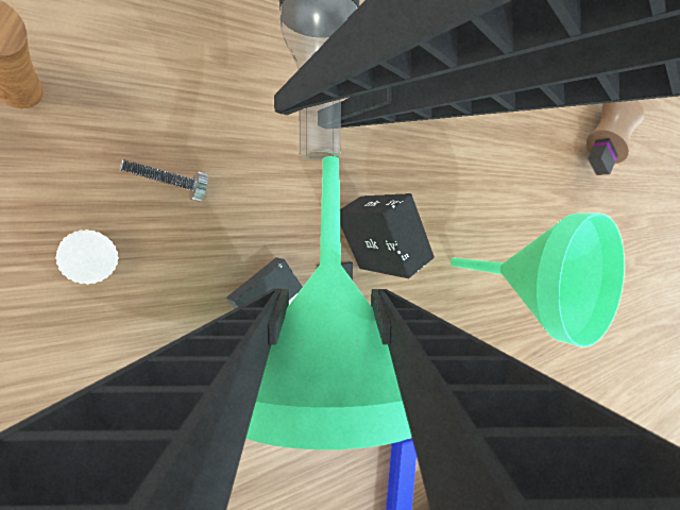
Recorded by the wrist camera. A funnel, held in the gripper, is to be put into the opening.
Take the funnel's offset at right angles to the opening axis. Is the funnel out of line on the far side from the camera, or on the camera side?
On the far side from the camera, 3 mm.
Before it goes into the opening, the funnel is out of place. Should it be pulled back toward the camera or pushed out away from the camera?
Pulled back
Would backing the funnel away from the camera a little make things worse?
Yes
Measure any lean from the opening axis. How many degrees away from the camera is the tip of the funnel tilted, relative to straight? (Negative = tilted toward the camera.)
6°
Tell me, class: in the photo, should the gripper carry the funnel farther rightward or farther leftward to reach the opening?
It should carry it farther leftward.
